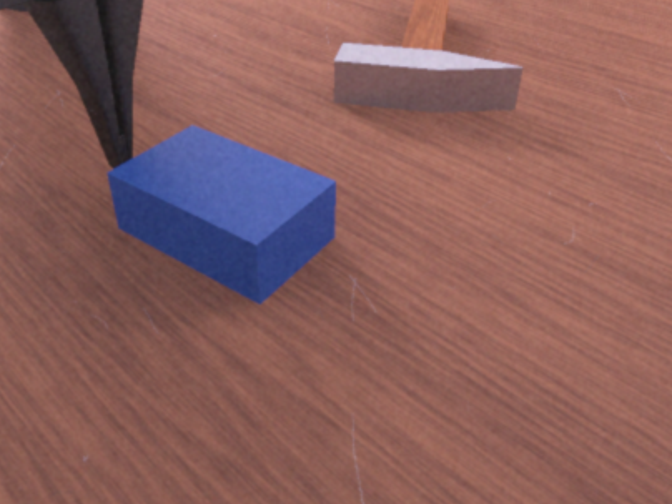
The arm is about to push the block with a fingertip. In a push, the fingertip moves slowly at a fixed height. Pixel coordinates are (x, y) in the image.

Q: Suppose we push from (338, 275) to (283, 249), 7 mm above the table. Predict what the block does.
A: It slides along with almost no turn.
